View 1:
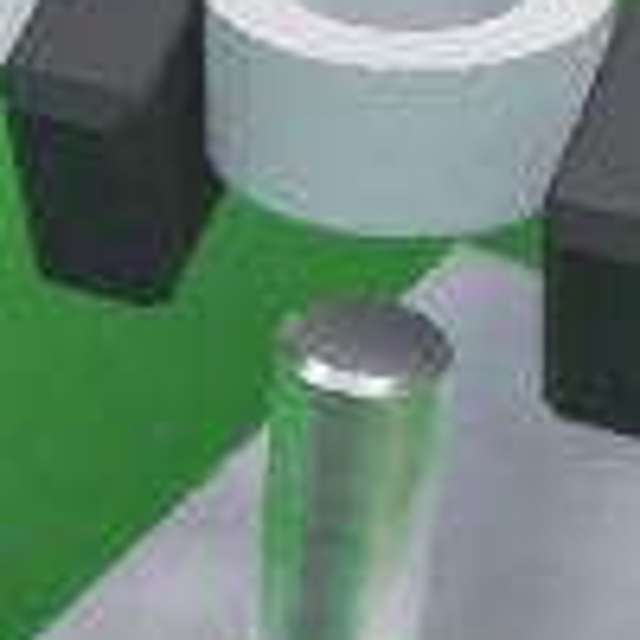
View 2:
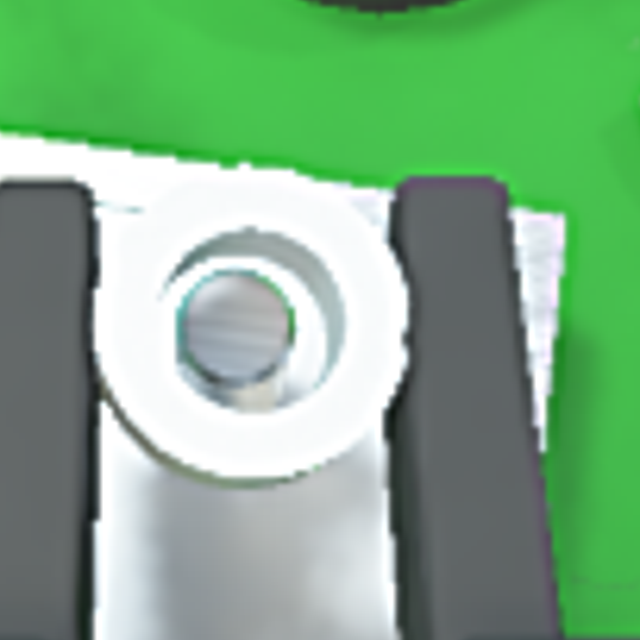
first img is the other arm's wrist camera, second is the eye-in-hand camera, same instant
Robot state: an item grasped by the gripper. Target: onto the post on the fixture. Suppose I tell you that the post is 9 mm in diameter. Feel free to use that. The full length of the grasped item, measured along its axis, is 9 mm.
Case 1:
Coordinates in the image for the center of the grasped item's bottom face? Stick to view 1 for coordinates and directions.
(404, 146)

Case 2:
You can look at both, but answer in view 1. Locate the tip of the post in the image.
(367, 335)

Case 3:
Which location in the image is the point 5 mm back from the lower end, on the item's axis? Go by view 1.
(406, 55)

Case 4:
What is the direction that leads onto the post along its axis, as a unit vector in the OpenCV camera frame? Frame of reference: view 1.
[-0.06, 0.85, 0.52]

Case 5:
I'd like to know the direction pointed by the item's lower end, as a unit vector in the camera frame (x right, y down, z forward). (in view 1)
[0.01, 0.87, 0.49]

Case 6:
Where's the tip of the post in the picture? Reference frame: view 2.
(235, 325)

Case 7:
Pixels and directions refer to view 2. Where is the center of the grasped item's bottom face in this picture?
(238, 343)

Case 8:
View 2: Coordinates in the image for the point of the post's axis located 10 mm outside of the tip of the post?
(238, 300)

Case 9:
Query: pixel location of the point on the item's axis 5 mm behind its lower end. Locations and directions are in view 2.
(246, 330)

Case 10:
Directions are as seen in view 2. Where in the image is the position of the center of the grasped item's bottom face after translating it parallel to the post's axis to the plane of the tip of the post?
(235, 364)

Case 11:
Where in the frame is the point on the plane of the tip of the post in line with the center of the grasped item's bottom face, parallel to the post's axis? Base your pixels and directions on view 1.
(386, 309)

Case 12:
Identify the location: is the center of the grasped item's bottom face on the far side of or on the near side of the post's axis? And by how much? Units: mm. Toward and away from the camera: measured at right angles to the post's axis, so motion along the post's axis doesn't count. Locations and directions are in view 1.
2.8 mm to the far side

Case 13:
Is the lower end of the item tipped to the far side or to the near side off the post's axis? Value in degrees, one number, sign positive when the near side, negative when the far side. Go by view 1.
1

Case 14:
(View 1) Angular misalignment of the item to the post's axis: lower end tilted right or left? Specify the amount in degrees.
4° right

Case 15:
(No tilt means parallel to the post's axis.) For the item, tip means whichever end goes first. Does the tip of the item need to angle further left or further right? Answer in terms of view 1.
Further left
